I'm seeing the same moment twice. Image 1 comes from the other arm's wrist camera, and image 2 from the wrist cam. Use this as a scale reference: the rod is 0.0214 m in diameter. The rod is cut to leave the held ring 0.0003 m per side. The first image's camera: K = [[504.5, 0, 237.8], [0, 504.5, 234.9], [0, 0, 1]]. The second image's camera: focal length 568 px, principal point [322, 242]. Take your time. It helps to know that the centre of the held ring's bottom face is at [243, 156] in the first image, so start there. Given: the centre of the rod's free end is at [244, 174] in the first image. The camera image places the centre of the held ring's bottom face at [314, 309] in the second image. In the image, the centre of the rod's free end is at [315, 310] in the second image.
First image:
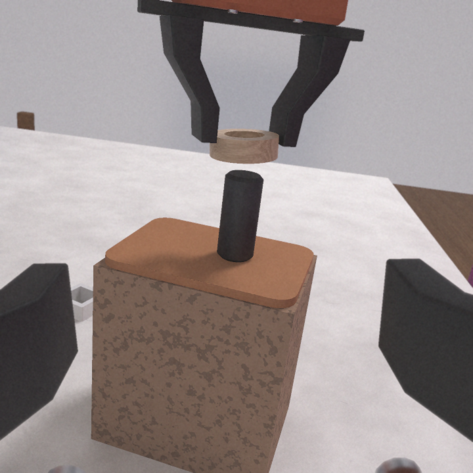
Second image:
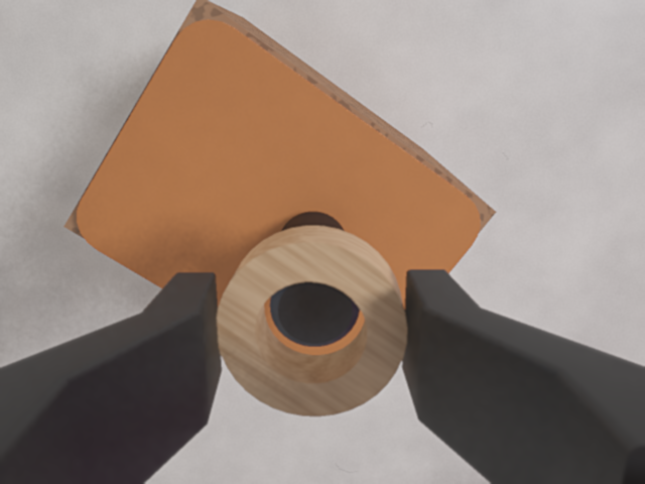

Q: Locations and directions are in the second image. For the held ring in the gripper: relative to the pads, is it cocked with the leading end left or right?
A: right
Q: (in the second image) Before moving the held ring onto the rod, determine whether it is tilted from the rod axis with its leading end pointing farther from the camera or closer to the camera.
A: farther
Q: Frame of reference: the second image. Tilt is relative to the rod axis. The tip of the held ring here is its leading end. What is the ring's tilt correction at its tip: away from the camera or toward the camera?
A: The tip needs 2° toward the camera.
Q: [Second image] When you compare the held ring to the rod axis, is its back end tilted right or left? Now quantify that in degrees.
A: left, 5 degrees
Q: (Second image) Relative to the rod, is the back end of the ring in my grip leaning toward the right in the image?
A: No
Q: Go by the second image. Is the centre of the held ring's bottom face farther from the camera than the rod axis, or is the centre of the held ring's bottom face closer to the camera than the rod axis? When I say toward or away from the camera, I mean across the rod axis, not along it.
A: closer
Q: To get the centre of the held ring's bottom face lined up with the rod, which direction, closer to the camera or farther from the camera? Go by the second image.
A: farther
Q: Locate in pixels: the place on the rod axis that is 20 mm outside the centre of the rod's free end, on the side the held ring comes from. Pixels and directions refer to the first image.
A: [249, 137]
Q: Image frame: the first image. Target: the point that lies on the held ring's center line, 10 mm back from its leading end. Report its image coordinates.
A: [244, 138]
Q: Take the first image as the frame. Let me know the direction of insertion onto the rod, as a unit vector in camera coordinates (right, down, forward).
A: [-0.12, 0.93, 0.36]
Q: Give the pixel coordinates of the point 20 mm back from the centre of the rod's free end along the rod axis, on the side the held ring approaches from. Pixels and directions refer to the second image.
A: [316, 354]
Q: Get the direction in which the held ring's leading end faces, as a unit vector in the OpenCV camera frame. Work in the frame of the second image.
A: [0.05, -0.29, 0.96]
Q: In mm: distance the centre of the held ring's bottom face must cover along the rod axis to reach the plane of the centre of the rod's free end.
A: 9 mm
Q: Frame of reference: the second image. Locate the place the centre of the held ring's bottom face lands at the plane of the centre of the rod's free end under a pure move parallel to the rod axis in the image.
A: [314, 292]
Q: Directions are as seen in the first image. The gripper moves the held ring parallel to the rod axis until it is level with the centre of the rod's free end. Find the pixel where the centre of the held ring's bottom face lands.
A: [241, 171]
